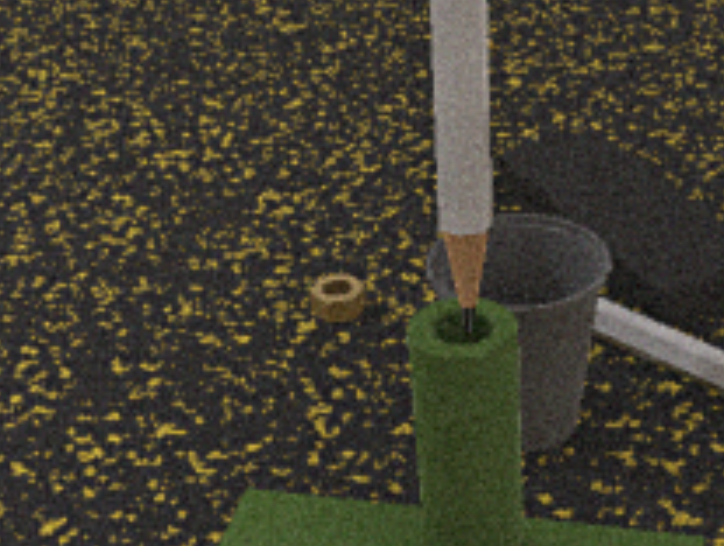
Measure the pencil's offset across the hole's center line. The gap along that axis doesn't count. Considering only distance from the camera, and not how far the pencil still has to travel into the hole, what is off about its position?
It is too close to the camera
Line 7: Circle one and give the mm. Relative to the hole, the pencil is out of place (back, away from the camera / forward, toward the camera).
Forward, toward the camera, 3.9 mm
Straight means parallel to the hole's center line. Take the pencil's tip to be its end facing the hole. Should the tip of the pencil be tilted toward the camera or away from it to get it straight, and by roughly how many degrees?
Away from the camera, 10°
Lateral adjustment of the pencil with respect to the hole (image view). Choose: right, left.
Left
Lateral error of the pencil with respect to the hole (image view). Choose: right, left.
Right
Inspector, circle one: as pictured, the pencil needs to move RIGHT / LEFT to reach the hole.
Left
